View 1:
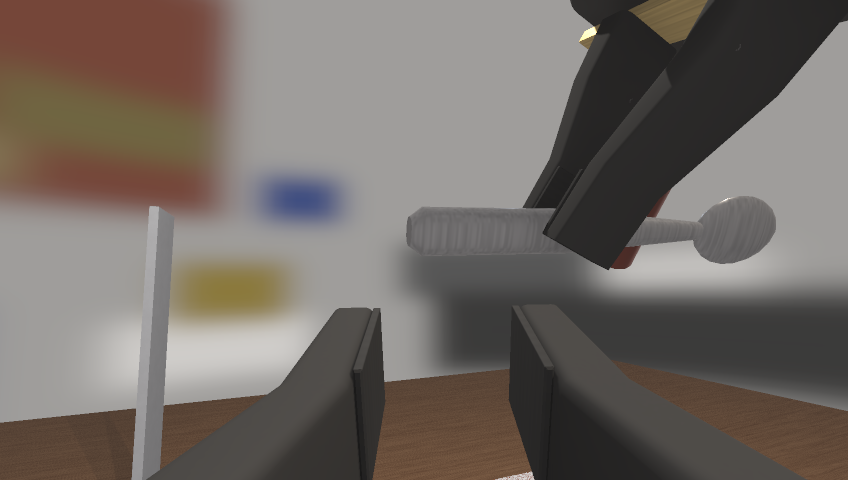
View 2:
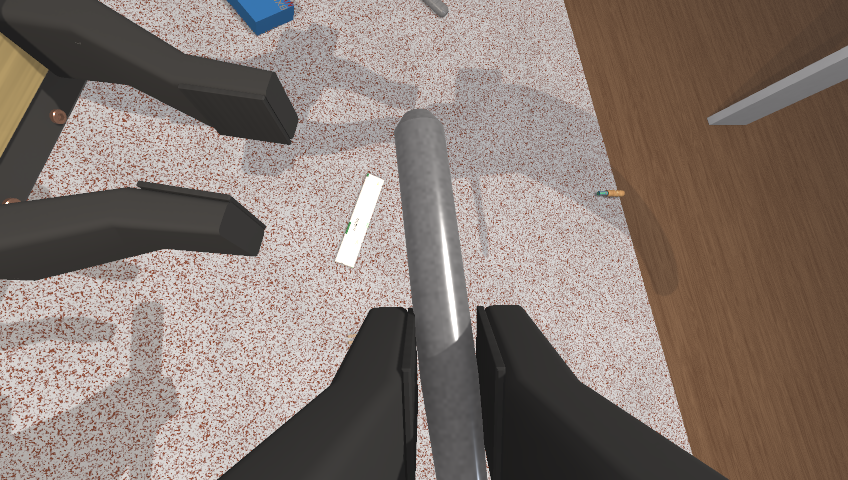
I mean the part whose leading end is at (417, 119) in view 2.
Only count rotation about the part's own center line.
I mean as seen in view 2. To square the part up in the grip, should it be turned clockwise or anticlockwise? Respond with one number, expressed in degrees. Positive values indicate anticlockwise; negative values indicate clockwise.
-2

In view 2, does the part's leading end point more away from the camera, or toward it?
away

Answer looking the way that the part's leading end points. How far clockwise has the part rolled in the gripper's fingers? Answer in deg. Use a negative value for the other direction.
-2
